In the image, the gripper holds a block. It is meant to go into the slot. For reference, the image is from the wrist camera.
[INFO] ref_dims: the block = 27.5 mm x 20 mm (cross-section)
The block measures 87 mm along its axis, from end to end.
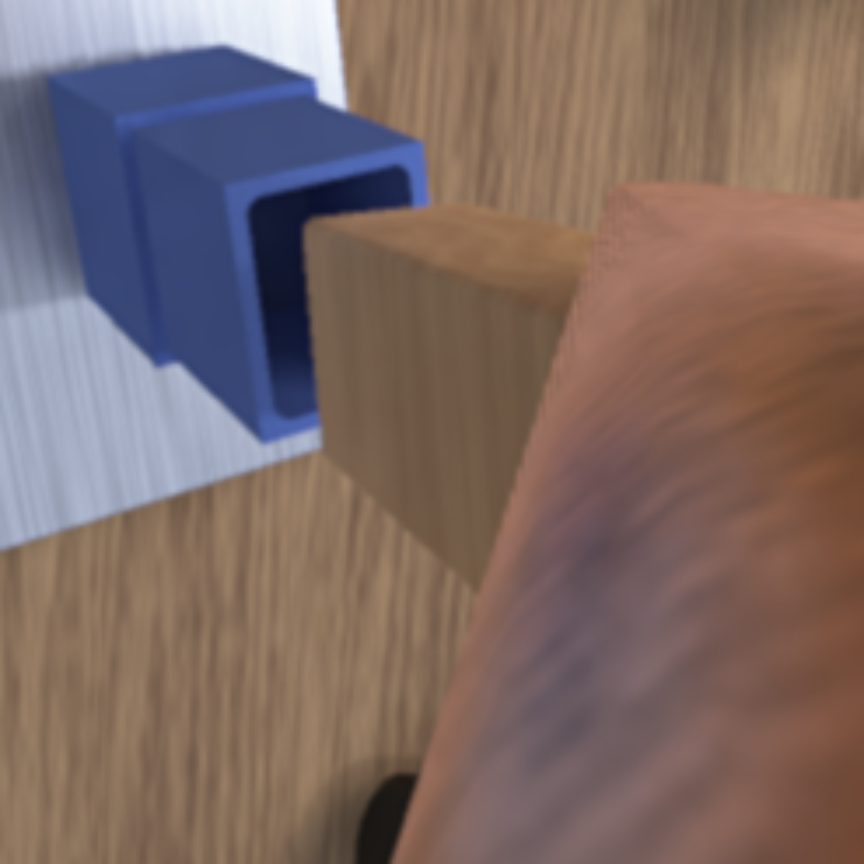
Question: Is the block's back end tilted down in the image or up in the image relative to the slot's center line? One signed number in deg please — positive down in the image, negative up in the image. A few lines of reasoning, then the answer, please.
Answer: Tip at (397, 329)
30 mm back along its center line: (497, 382)
If it were straight, that would be at (534, 421)
The difference has a component of 44.2 px up in the image
At about 9.75 px/mm, that's 44.2 / 9.75 = 4.5 mm
Its back end leans asin(4.5 / 30) = 9° that way, so its tip points down in the image
Answer: -9
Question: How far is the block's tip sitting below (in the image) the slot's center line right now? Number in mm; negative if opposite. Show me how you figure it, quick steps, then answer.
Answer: Tip at (397, 329), slot at (342, 292)
Gap along the axis ≈ 15.3 mm
Pushed straight in, it lands at (341, 293)
Its miss has a component of 0.0 px down in the image
Scale that way ≈ 7.76 px/mm
Offset = 0.0 / 7.76 = 0.0 mm
Answer: 0.0
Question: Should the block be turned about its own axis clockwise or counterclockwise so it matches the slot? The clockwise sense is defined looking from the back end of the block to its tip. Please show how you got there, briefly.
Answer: Across its tip, its midline runs from (388, 210) to (405, 446)
Matched to the slot, that would run from (376, 211) to (416, 444)
So it's rolled about 6° clockwise
Answer: Counterclockwise
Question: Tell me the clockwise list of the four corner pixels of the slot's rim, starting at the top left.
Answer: (244, 199), (408, 161), (431, 377), (276, 424)
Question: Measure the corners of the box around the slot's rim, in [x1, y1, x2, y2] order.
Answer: [244, 161, 431, 424]
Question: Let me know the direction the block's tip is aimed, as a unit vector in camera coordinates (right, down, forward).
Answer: [-0.37, -0.10, 0.92]
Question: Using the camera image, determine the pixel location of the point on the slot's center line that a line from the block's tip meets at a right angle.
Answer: (397, 329)
